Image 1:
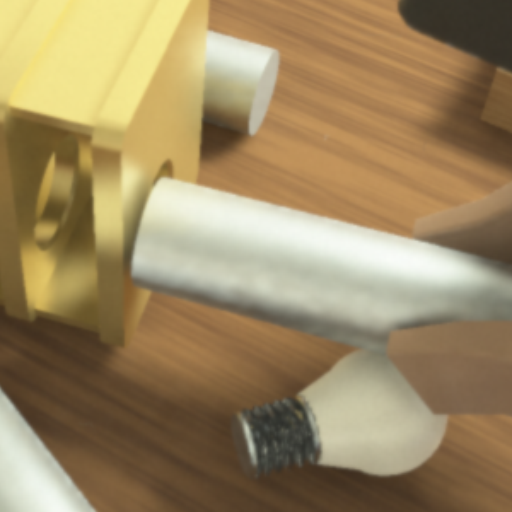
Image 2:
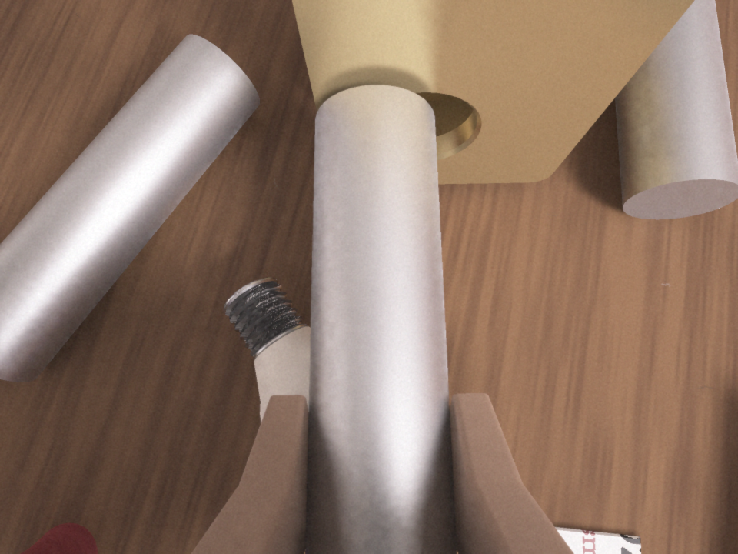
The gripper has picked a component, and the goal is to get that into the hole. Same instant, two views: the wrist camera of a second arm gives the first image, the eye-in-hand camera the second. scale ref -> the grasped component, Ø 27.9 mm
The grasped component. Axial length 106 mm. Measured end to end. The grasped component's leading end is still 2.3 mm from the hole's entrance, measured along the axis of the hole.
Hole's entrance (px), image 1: (154, 218)
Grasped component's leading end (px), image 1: (150, 232)
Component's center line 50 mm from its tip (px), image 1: (350, 284)
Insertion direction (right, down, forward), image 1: [-0.95, -0.24, 0.19]
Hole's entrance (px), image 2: (417, 132)
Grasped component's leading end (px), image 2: (374, 124)
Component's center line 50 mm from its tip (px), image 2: (377, 337)
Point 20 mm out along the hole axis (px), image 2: (420, 206)
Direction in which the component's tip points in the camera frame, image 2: [-0.01, -0.97, 0.24]
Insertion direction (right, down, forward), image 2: [-0.01, -0.97, 0.24]
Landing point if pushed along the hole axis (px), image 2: (374, 115)
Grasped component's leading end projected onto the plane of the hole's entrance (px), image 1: (141, 229)
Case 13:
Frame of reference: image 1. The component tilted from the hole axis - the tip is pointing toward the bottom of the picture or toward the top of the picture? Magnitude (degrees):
0 deg
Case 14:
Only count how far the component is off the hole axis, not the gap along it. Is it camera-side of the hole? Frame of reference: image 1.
Yes.
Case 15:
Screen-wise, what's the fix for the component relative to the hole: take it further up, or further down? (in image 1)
Take it further up on the screen.
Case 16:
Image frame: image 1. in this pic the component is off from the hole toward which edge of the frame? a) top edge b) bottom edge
b
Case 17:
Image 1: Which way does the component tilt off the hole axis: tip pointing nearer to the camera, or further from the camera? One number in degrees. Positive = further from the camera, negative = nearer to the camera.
0
